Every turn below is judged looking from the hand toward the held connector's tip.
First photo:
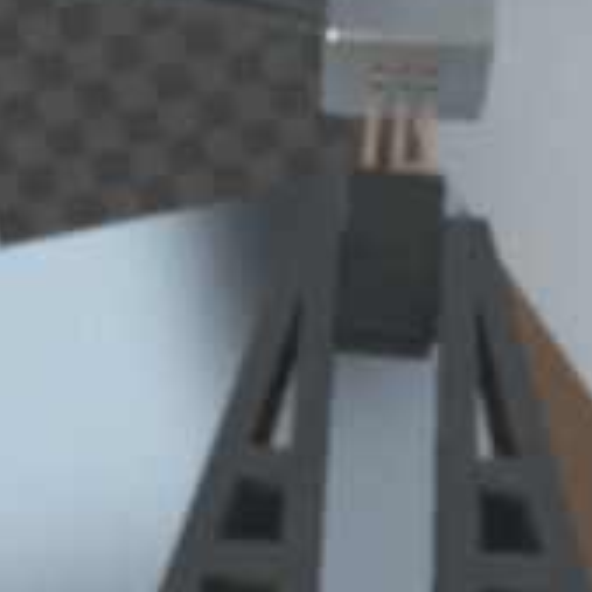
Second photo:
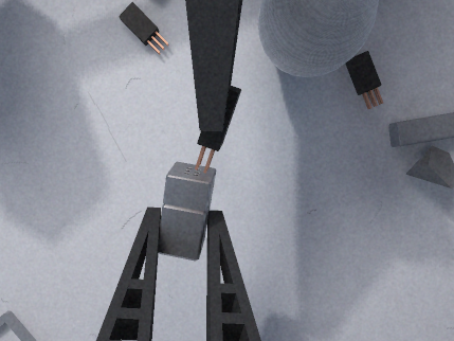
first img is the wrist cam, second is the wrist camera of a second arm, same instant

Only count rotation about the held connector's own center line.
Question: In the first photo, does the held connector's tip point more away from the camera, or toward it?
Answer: away

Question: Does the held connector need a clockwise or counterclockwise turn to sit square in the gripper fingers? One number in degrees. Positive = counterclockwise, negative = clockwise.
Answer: 3

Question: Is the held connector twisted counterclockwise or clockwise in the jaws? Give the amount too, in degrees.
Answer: 3° clockwise
